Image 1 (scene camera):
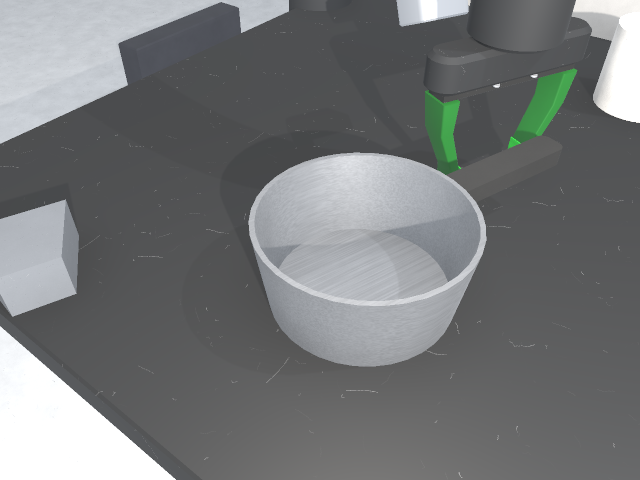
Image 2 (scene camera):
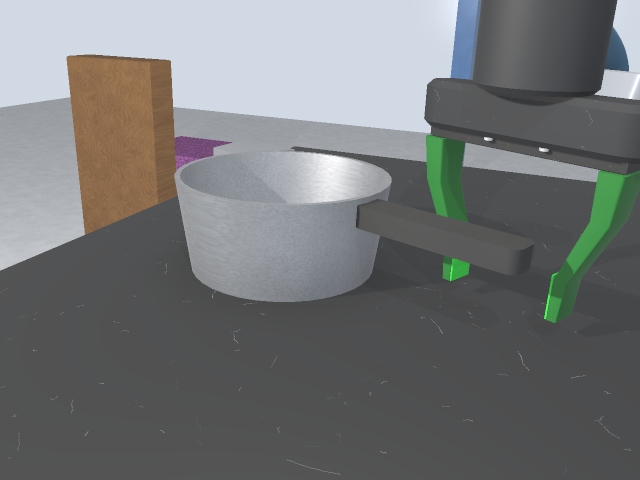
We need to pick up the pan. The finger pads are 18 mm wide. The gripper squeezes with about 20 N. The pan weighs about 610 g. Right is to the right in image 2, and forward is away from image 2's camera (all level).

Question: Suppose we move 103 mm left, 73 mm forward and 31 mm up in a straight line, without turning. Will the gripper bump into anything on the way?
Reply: Yes
